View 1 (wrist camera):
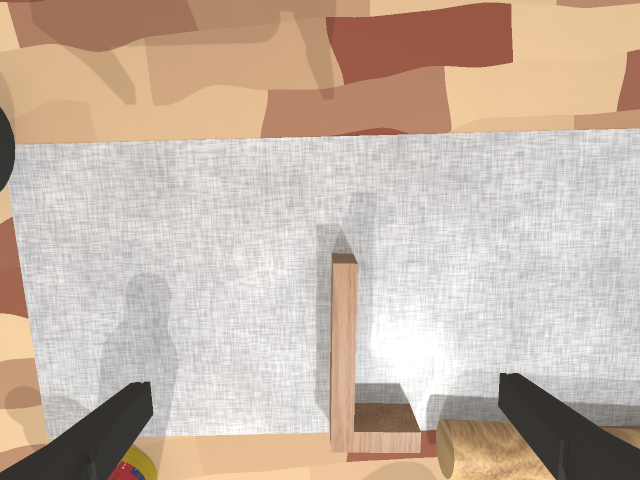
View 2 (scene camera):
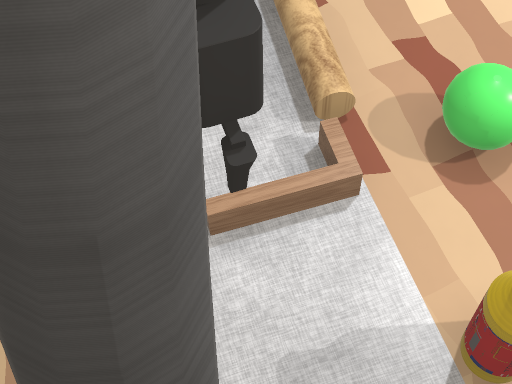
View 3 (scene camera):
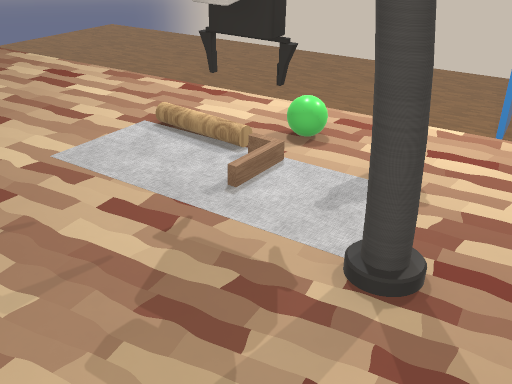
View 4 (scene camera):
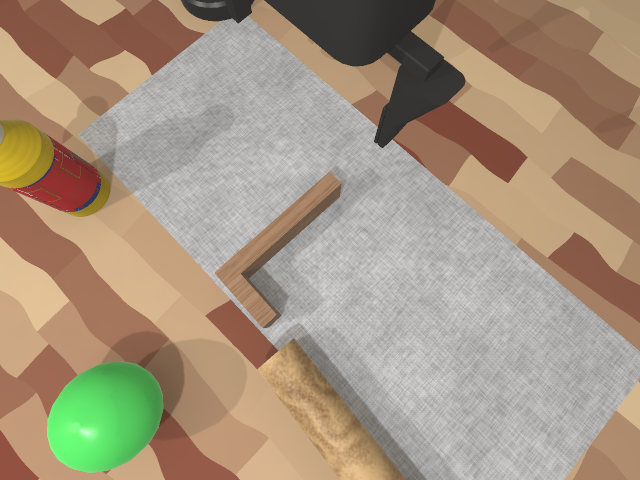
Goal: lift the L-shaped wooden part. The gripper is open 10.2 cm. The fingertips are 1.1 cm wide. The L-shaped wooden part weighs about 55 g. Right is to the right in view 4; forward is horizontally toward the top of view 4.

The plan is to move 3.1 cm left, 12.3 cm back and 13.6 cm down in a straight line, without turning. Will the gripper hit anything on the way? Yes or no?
Yes
